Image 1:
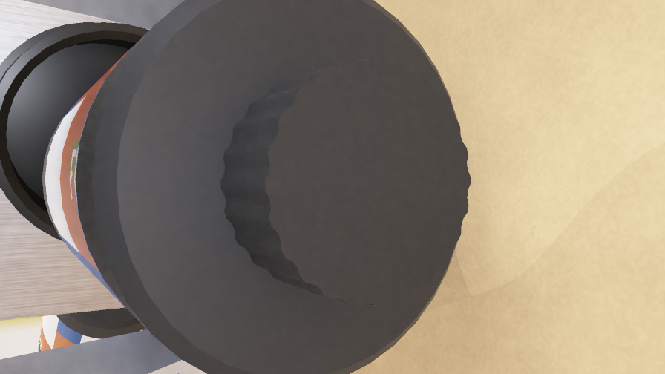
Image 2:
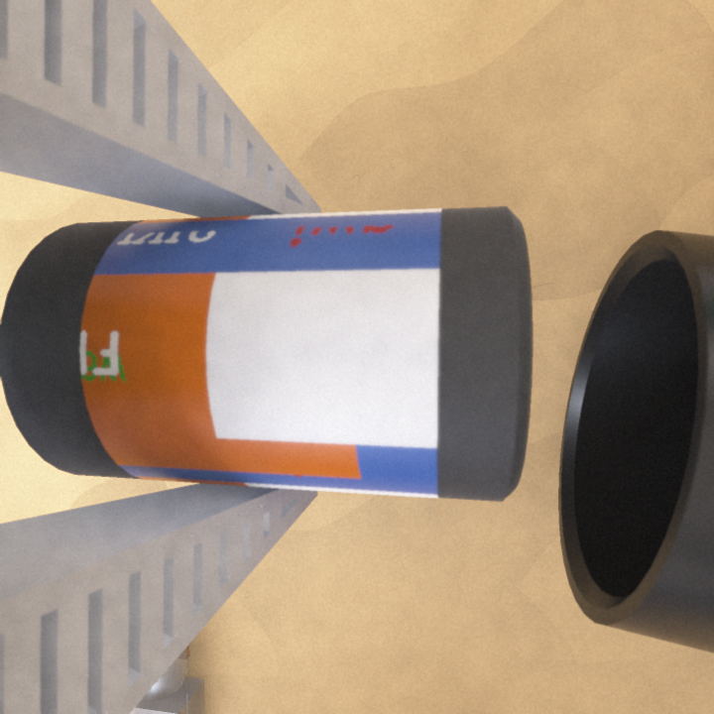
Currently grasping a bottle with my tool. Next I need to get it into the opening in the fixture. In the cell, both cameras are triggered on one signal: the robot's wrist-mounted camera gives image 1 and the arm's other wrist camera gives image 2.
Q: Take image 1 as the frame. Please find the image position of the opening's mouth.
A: (120, 140)

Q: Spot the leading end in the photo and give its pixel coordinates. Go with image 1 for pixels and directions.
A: (157, 180)

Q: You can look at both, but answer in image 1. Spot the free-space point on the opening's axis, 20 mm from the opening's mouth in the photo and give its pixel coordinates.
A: (136, 148)

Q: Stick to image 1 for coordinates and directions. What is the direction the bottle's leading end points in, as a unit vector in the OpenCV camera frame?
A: [-0.51, -0.01, 0.86]

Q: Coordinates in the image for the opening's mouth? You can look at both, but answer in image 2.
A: (608, 420)

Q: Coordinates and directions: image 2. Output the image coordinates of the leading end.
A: (510, 354)

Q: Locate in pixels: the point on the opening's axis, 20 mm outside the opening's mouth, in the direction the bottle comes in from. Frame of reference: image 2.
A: (483, 397)

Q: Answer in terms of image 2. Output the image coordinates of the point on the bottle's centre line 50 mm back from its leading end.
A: (247, 351)

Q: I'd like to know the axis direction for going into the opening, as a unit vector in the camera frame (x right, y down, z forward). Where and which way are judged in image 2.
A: [0.97, 0.17, -0.19]

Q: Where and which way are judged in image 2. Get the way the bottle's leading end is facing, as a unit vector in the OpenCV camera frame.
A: [0.98, 0.01, -0.18]

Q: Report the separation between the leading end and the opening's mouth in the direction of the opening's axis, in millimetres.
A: 16.3 mm

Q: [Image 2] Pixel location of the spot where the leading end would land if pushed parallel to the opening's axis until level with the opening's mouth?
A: (606, 370)

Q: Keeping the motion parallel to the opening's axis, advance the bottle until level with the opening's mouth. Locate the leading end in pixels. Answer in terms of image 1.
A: (142, 170)

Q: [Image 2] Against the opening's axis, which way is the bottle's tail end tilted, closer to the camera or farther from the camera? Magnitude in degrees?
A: Closer, 1°

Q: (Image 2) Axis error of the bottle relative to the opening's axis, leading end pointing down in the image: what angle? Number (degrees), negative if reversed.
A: -9

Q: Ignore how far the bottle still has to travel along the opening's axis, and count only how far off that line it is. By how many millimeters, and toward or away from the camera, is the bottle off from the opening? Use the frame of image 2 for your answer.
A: 5.9 mm away from the camera.

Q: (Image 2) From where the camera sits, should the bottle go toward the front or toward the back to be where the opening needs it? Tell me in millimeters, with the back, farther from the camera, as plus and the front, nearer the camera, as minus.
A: -5.9 mm

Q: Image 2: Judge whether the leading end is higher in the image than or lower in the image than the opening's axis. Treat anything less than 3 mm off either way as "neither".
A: Higher

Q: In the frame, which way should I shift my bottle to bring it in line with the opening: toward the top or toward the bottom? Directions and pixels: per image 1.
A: top

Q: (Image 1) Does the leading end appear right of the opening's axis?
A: Yes

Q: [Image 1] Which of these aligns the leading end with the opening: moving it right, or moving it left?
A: Left
